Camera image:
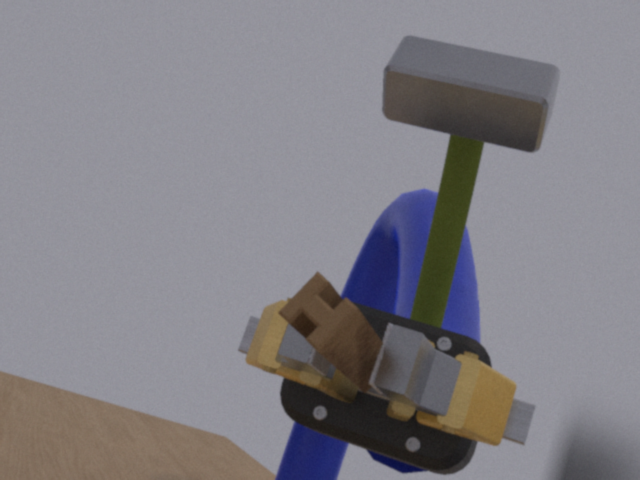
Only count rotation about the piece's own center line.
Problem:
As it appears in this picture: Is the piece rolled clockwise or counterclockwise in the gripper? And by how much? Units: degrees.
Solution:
25 degrees clockwise
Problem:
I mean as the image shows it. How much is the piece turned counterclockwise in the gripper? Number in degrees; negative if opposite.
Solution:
-25
